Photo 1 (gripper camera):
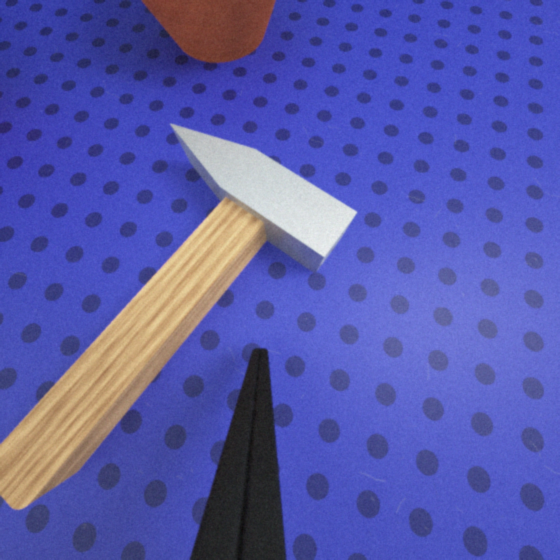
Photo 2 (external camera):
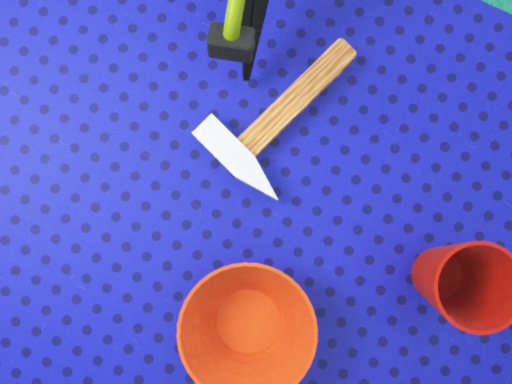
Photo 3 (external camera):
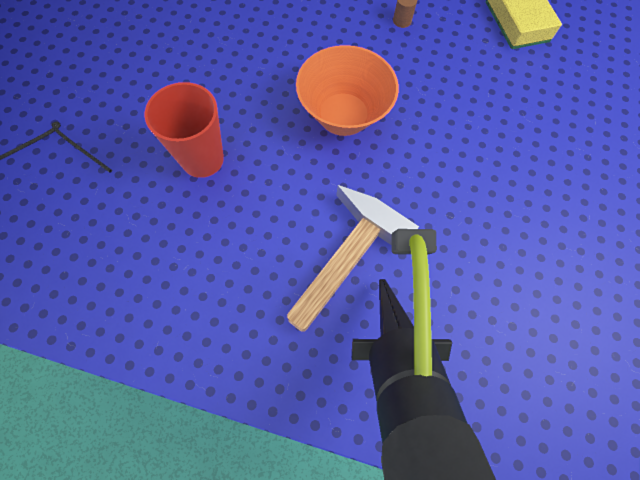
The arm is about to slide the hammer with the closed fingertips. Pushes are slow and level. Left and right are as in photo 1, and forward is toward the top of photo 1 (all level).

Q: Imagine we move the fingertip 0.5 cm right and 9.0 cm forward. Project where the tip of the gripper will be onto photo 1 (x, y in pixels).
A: [272, 193]

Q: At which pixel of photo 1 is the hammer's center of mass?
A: [259, 211]

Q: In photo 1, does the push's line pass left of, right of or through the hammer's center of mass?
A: Right of it

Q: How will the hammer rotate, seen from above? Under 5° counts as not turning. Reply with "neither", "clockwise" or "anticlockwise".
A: anticlockwise

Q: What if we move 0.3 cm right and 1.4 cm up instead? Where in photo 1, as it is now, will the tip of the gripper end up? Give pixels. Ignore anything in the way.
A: [266, 356]
